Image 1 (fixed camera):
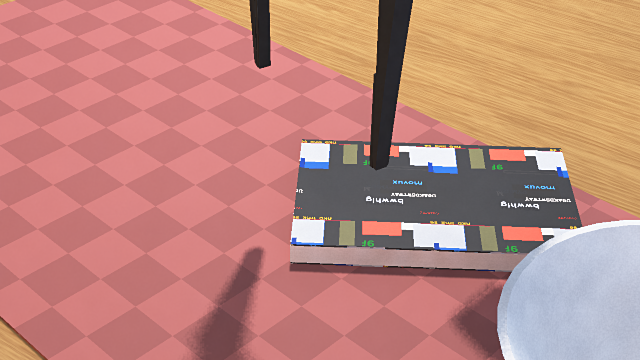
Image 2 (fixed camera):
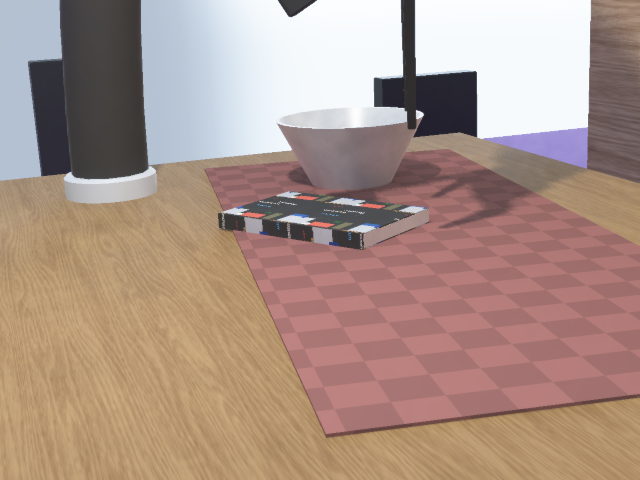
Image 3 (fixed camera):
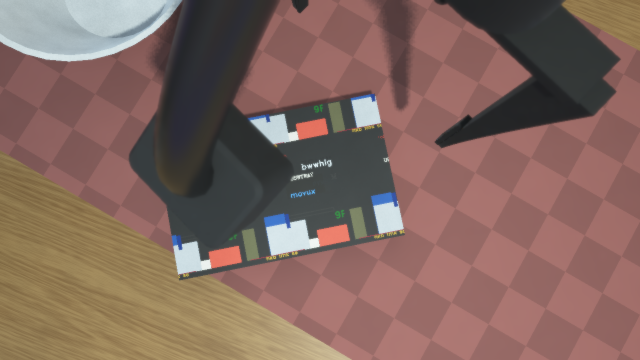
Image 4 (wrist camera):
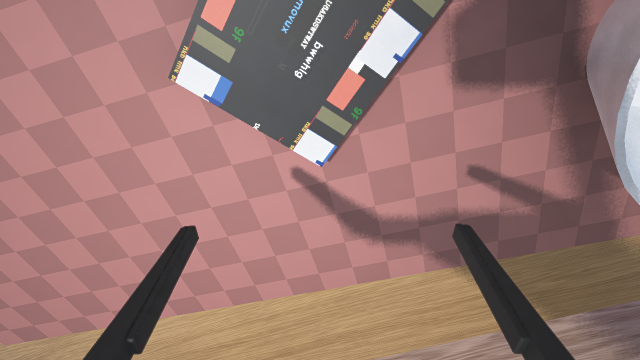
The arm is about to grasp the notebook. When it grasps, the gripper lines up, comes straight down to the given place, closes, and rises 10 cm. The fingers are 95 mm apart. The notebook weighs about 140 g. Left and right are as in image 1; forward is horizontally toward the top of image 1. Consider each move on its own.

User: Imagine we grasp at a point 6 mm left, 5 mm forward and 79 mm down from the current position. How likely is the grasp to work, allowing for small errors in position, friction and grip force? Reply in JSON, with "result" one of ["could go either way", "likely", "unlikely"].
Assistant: {"result": "unlikely"}

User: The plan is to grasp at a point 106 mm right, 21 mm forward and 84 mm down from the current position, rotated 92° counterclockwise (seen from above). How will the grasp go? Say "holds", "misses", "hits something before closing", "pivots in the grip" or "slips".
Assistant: hits something before closing
